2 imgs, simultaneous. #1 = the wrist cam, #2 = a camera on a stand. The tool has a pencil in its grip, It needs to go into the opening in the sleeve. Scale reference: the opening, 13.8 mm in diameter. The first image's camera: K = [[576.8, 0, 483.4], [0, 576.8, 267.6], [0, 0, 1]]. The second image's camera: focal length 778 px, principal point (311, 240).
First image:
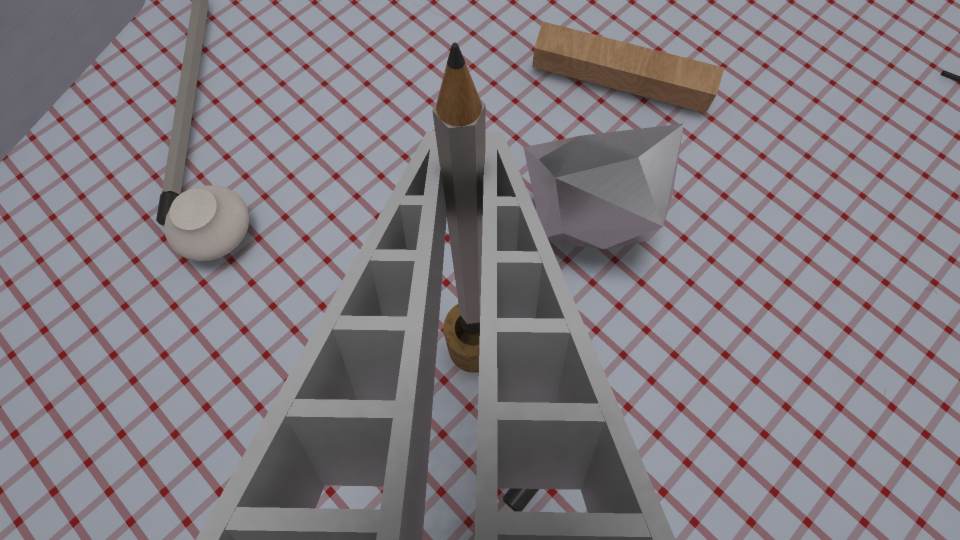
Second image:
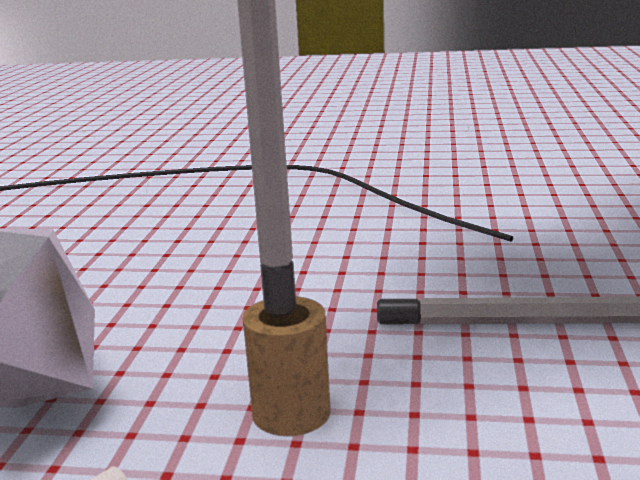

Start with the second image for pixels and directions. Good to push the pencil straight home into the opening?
Yes. It's lined up and straight, so push it straight in.
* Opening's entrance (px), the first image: (472, 327)
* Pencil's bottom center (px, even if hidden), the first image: (472, 323)
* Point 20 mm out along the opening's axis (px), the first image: (471, 312)
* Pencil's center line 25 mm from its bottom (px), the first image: (471, 303)
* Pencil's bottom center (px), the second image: (280, 310)
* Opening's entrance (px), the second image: (284, 314)
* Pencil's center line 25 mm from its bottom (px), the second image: (273, 222)
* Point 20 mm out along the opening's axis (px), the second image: (278, 245)
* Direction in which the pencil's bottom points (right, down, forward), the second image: [0.05, 0.92, 0.38]
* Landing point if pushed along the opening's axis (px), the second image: (280, 315)
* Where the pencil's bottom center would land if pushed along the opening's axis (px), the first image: (472, 325)
